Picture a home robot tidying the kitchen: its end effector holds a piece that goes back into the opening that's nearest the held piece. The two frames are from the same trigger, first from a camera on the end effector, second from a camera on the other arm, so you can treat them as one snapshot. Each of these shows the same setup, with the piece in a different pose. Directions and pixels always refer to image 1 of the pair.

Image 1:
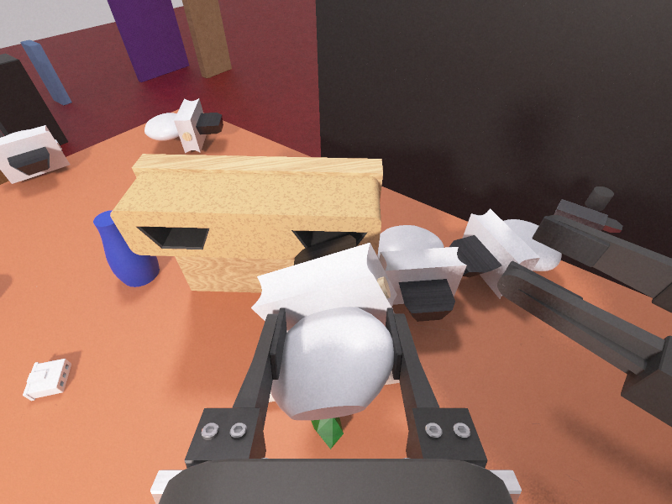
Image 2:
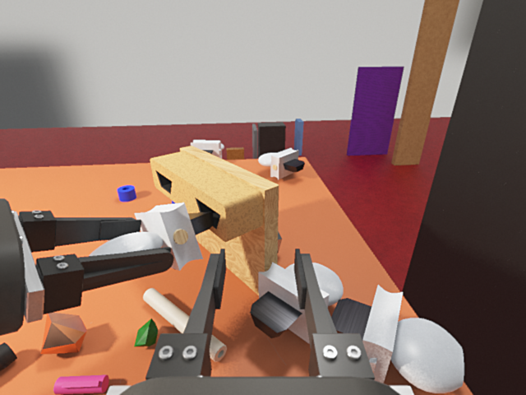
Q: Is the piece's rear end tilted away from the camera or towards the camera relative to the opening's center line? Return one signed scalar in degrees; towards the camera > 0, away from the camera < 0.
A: -0.1

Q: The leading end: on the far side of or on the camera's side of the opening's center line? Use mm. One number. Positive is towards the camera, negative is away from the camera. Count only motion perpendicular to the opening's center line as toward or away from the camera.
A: -3

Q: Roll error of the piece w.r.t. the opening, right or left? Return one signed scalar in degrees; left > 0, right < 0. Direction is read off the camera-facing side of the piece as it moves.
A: 23.7
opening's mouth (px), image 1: x=329, y=242
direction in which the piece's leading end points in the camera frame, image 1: [0.00, -0.73, 0.69]
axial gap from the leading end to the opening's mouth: 2 mm

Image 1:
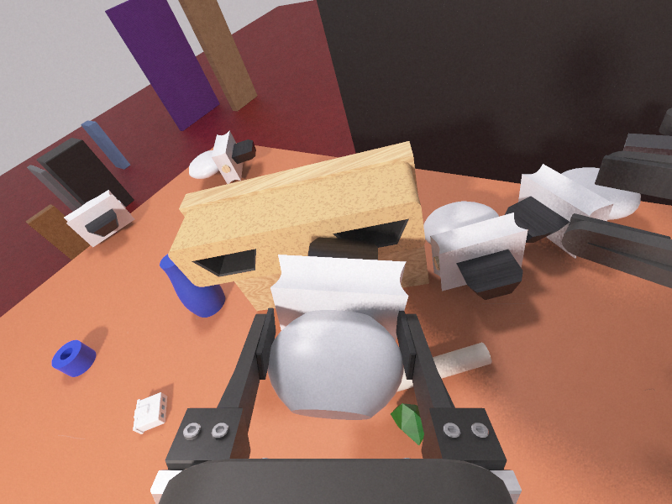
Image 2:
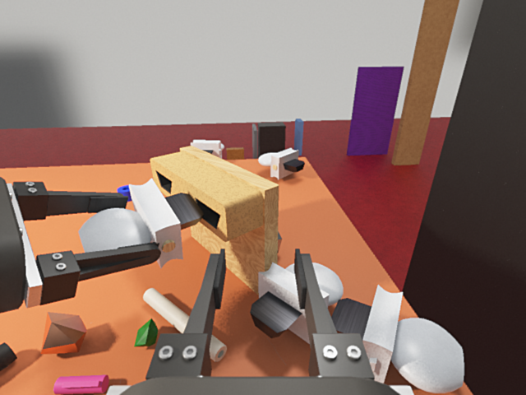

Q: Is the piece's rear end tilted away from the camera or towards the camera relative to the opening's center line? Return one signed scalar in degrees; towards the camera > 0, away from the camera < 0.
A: -2.8

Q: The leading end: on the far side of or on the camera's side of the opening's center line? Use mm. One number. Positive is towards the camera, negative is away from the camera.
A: -3

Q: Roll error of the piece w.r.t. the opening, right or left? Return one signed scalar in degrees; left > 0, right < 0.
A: -15.1
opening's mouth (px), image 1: x=373, y=237
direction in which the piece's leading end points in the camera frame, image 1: [0.07, -0.76, 0.64]
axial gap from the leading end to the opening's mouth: 1 mm

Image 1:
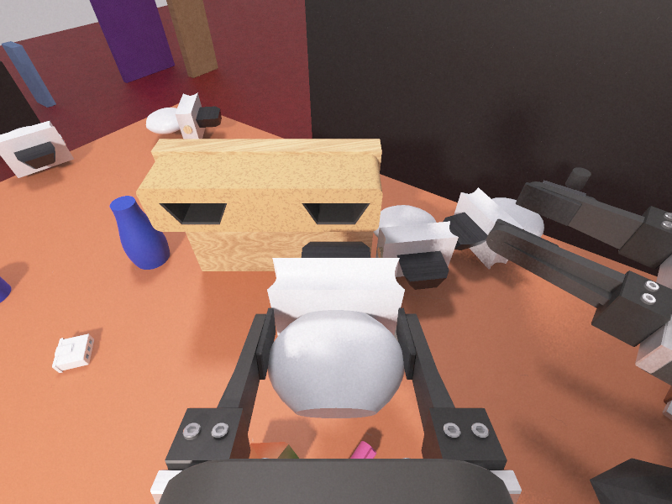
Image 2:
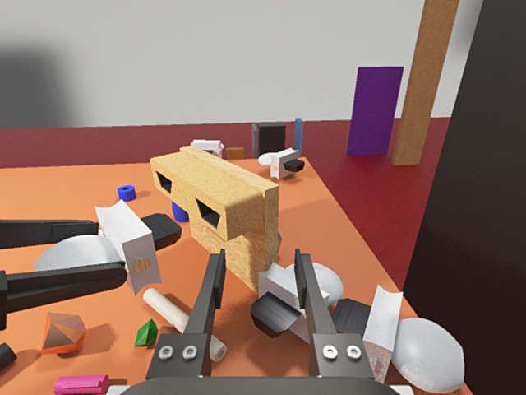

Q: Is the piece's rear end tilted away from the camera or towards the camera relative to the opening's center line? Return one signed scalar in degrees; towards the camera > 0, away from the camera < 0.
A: 0.0

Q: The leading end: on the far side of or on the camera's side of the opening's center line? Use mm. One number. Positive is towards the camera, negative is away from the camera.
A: 0

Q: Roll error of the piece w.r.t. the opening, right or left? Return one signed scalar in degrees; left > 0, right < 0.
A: 0.0
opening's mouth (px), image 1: x=336, y=214
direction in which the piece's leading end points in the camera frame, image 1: [0.00, -0.73, 0.69]
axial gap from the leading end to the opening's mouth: 29 mm

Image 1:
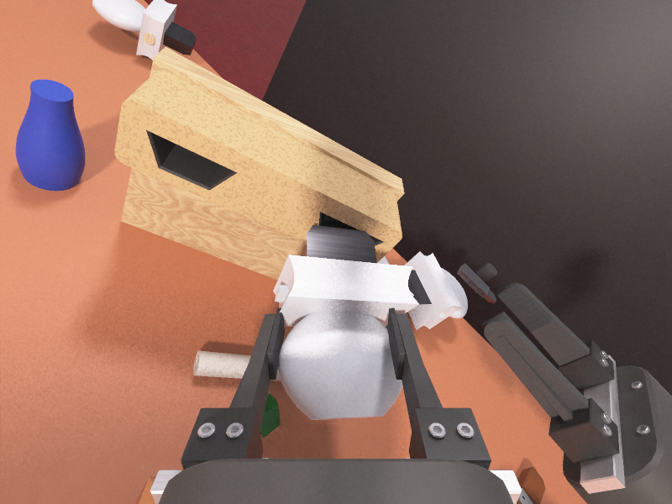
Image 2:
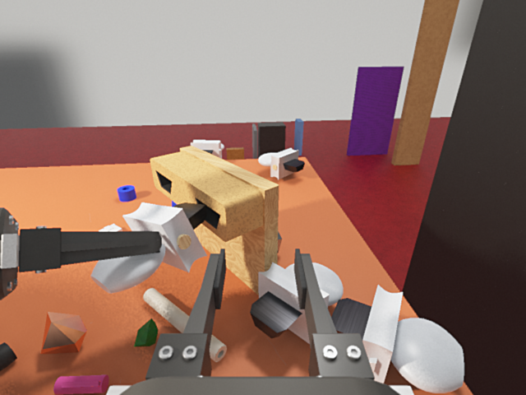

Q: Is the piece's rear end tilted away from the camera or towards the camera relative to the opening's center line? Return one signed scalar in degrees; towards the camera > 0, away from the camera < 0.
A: -16.7

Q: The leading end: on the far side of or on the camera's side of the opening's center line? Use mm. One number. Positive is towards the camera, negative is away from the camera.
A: 7

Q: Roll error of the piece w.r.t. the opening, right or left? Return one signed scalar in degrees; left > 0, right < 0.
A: 13.1
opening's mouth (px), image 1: x=344, y=237
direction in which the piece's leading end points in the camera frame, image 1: [-0.05, -0.89, 0.46]
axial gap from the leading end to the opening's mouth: 5 mm
